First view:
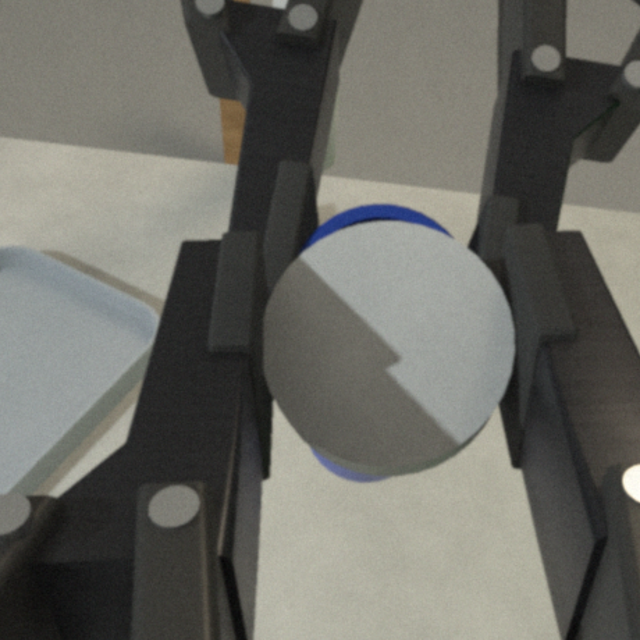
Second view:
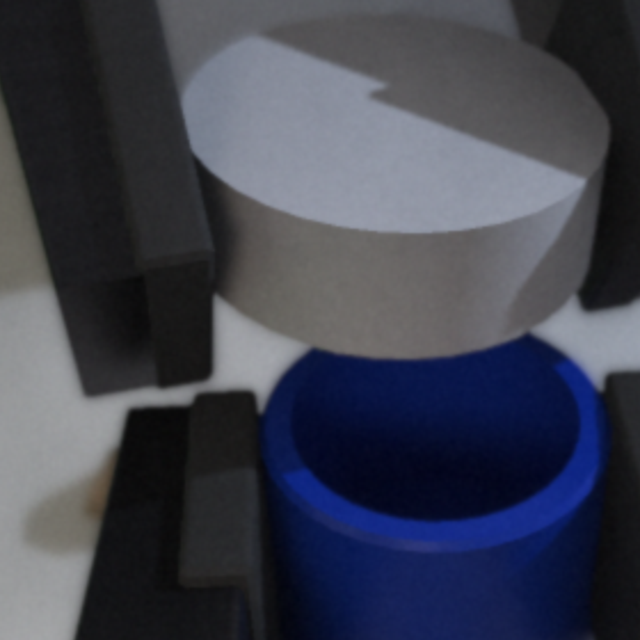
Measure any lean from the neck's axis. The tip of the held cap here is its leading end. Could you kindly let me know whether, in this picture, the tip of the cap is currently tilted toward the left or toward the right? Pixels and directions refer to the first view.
The tip is tilted toward the right.
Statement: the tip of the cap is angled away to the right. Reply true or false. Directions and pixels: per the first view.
true
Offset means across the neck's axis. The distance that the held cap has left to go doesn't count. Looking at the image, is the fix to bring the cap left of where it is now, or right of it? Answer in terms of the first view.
The fix is to bring it left.
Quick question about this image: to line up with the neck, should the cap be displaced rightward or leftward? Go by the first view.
It should be displaced leftward.
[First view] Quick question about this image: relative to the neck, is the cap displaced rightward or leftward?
It's displaced rightward.
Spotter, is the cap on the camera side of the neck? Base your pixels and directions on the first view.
Yes
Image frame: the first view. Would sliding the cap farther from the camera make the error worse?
No
